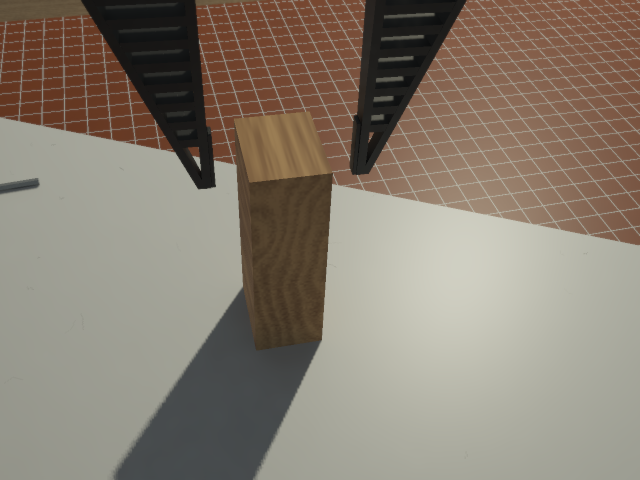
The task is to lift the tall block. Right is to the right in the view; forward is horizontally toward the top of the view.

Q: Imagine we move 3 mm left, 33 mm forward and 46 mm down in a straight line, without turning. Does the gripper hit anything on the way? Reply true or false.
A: false
